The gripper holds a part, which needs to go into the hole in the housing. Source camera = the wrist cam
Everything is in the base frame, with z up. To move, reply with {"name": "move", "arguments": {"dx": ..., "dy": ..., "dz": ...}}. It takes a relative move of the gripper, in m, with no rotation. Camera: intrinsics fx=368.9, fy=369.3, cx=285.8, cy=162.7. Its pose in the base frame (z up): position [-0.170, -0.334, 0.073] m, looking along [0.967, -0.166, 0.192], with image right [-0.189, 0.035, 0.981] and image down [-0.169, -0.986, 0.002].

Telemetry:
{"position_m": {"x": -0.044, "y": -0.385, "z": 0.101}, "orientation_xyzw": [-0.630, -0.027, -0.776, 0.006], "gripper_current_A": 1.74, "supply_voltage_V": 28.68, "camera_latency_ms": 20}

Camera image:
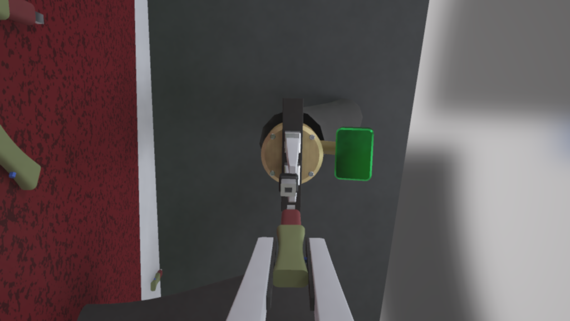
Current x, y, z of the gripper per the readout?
{"x": -0.044, "y": -0.385, "z": 0.101}

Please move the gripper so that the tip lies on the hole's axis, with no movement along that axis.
{"name": "move", "arguments": {"dx": 0.000, "dy": 0.001, "dz": -0.002}}
